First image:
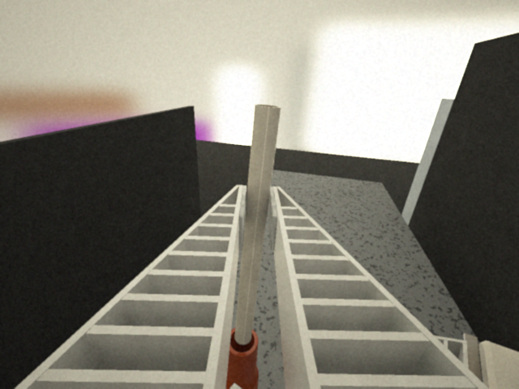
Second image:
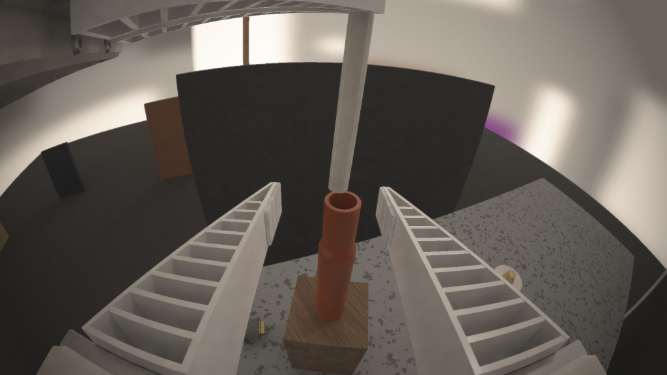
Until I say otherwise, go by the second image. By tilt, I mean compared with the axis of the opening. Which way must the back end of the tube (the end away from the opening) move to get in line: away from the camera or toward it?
Away from the camera
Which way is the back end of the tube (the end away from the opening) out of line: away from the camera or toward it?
Toward it
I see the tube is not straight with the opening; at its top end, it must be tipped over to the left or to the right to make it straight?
It must be tipped to the left.
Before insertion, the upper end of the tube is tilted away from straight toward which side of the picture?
Right
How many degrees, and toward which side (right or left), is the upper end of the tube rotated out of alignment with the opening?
2.2° to the right
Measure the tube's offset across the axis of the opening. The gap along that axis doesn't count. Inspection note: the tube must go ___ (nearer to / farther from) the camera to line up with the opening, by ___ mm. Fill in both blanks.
Farther from, 3.7 mm
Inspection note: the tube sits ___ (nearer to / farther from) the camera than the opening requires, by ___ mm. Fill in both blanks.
Nearer to, 3.7 mm
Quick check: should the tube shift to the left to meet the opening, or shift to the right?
It should shift to the right.
